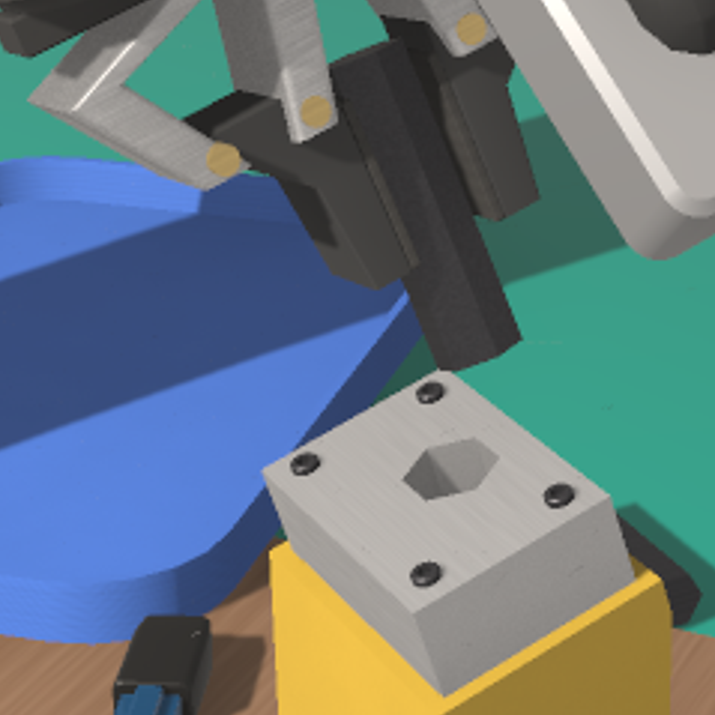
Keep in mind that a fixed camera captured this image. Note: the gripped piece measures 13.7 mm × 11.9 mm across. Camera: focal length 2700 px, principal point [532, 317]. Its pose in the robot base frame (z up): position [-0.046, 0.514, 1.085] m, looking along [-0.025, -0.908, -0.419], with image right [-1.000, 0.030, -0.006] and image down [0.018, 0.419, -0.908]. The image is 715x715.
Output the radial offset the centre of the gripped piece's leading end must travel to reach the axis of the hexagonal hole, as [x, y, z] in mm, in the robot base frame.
[8.8, 4.3, -2.9]

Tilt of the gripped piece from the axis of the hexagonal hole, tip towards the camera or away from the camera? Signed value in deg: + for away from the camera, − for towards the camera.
-20.6

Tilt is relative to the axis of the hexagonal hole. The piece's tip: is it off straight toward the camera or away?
Toward, by 20.6°.

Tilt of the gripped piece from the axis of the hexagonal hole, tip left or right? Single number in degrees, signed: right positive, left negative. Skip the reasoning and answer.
3.6

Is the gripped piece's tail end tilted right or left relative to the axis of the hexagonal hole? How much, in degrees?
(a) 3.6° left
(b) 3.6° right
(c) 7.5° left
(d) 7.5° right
a

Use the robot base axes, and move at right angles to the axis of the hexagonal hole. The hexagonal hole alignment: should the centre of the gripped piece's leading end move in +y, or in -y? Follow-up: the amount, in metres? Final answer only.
+y, 0.0043 m

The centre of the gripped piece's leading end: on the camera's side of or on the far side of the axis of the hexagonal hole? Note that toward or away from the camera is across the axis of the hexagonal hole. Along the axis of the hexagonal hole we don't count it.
Far side

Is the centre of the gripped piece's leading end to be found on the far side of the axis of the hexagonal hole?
Yes

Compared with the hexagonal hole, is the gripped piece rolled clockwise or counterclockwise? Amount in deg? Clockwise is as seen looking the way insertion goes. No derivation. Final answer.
Counterclockwise, 1.0°

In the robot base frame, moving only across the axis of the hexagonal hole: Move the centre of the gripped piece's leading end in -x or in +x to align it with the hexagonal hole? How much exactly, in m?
+x, 0.0088 m
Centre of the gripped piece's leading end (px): [480, 354]
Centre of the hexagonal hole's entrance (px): [450, 468]
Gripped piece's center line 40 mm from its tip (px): [380, 108]
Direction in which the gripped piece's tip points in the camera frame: [0.36, 0.91, 0.20]
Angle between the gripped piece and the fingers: 8.4°
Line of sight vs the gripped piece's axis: 78.1°
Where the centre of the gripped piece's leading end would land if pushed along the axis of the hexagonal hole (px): [507, 437]
